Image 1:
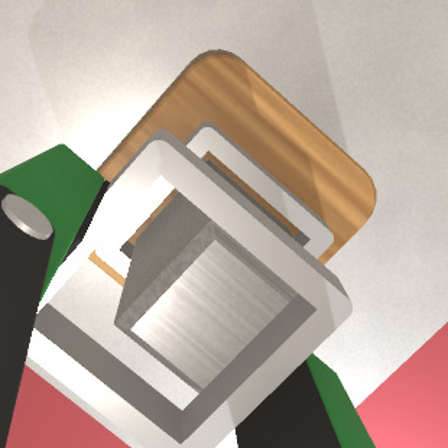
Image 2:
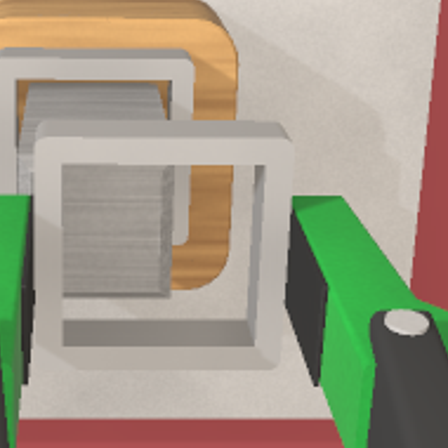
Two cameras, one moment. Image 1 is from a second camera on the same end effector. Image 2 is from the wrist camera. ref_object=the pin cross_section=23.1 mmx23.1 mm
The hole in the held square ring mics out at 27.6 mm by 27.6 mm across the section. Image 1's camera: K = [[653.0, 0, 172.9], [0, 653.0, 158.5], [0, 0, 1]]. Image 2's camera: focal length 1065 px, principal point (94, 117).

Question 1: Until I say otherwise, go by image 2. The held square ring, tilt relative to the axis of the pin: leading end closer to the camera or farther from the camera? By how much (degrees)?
0°
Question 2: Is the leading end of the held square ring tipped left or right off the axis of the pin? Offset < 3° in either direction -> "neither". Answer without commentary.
neither
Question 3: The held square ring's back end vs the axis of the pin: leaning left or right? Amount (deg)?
0°
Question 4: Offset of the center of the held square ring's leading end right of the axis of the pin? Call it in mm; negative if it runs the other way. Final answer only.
9.0
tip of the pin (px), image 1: (220, 325)
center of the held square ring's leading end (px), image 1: (173, 291)
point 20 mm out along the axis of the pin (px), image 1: (225, 402)
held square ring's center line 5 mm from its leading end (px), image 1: (172, 306)
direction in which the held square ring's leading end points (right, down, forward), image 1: [0.03, -0.21, 0.98]
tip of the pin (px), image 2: (95, 233)
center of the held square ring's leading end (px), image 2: (157, 234)
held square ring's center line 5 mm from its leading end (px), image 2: (159, 248)
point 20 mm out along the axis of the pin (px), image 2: (97, 294)
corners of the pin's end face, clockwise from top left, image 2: (30, 171), (162, 172), (158, 292), (31, 291)
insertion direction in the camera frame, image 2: [-0.01, -0.29, 0.96]
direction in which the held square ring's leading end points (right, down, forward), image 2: [-0.01, -0.29, 0.96]
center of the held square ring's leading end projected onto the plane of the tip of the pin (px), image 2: (156, 231)
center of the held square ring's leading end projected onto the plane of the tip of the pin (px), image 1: (173, 288)
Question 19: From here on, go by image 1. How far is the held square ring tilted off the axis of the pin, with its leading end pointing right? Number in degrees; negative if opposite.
0
